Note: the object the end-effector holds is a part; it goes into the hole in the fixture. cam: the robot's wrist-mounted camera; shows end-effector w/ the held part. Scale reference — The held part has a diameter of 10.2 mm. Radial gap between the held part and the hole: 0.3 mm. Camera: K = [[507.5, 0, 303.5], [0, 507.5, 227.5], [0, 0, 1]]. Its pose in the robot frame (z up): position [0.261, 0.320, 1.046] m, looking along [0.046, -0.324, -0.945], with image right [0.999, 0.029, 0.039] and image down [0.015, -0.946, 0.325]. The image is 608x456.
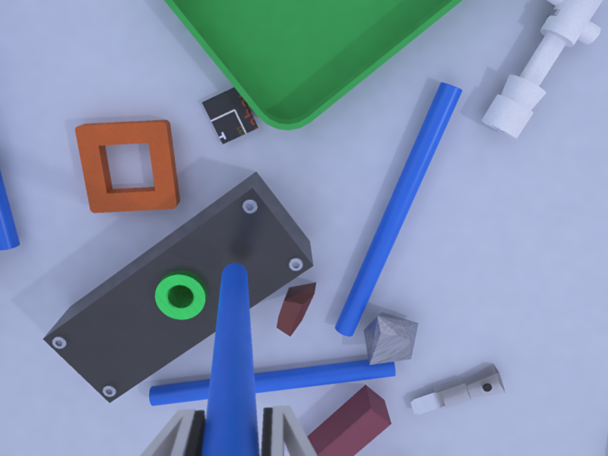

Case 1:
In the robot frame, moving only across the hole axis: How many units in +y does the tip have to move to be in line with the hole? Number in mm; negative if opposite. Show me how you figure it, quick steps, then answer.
Move right ≈ -18.4 mm, along [0.95, -0.31, 0.00]
Move away from the camera ≈ 21.4 mm, along [-0.31, -0.95, 0.00]
y: -18.4 × -0.31 + 21.4 × -0.95 = -14.6 mm
=> -14.6
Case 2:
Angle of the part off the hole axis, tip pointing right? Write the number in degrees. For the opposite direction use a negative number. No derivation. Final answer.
-2
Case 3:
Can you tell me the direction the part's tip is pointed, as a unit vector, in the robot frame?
[-0.08, -0.15, -0.98]
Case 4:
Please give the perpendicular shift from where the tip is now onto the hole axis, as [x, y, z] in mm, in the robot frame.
[-24.2, -14.6, 0.0]
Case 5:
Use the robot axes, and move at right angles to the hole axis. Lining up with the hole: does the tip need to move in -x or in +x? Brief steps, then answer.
Move right ≈ -18.4 mm, along [0.95, -0.31, 0.00]
Move away from the camera ≈ 21.4 mm, along [-0.31, -0.95, 0.00]
x: -18.4 × 0.95 + 21.4 × -0.31 = -24.1 mm
=> -x
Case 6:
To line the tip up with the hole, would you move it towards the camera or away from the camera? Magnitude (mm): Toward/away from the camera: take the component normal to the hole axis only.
away, 21.4 mm
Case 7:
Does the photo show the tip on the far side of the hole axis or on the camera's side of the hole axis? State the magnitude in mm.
camera's side, 21.4 mm
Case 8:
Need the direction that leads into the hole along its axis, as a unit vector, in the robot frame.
[0.00, 0.00, -1.00]
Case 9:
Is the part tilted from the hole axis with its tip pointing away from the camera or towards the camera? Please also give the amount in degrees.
away, 10°
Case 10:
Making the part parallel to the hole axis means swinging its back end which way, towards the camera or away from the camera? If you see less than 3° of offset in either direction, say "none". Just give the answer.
away
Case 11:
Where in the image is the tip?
(234, 275)
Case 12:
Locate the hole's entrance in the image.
(180, 297)
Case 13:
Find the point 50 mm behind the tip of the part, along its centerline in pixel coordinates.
(233, 319)
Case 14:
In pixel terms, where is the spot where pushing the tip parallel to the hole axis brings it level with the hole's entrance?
(236, 266)
